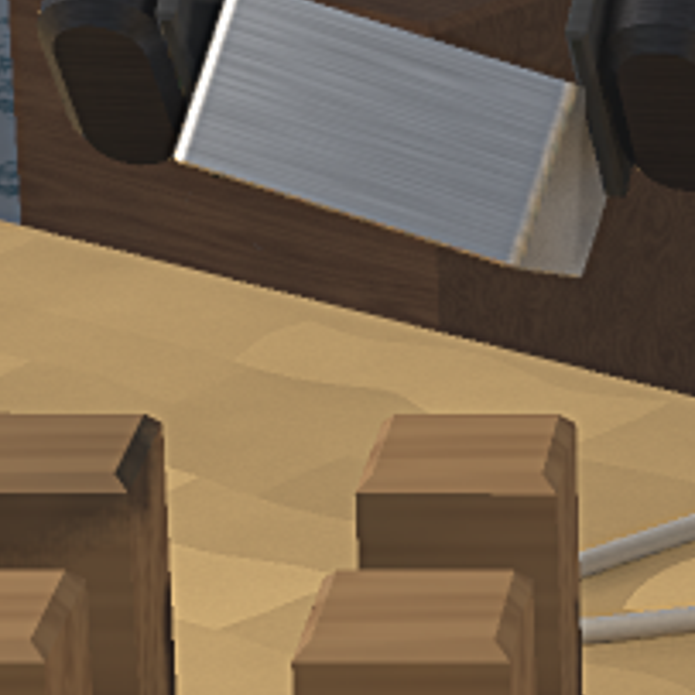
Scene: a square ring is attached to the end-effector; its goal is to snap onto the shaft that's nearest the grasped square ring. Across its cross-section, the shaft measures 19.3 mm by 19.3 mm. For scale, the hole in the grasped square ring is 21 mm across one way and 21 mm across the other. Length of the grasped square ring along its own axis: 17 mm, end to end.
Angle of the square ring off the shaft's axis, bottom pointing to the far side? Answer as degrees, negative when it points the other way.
-16.4

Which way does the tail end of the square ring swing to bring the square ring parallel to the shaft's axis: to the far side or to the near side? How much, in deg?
Near side, 16.4°

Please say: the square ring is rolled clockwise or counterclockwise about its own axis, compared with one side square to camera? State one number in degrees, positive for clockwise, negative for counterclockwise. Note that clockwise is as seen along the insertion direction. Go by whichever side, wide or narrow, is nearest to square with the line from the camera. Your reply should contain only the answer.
12.4

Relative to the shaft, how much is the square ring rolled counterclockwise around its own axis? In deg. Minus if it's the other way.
-7.8

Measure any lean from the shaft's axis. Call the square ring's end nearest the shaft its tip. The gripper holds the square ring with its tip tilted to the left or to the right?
The tip is tilted to the left.

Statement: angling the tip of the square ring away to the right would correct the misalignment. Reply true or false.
true

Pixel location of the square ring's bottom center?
[383, 221]

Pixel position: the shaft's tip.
[414, 604]

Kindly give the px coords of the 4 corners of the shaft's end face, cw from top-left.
[336, 570], [514, 570], [494, 639], [310, 639]

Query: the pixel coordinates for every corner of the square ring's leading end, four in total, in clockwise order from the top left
[168, 159], [257, 175], [584, 278], [517, 270]

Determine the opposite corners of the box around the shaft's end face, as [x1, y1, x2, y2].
[310, 570, 514, 639]

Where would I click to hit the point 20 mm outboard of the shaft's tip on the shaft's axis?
[406, 398]

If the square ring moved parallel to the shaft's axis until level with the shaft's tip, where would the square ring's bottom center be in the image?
[397, 607]

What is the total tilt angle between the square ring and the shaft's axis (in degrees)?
25.5°
